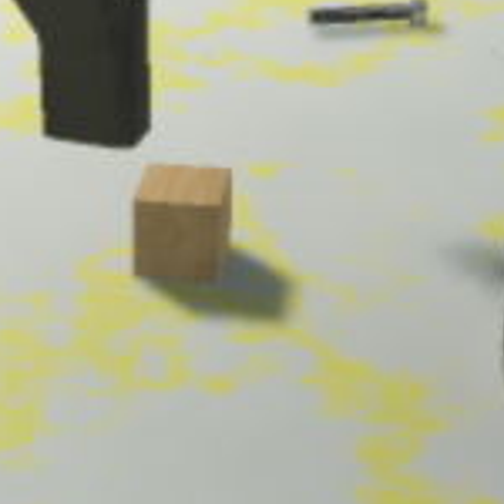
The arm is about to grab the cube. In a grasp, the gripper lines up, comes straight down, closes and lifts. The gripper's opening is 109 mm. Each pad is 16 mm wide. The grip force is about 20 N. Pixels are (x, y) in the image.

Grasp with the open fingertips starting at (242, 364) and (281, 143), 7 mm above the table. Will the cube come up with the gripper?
No
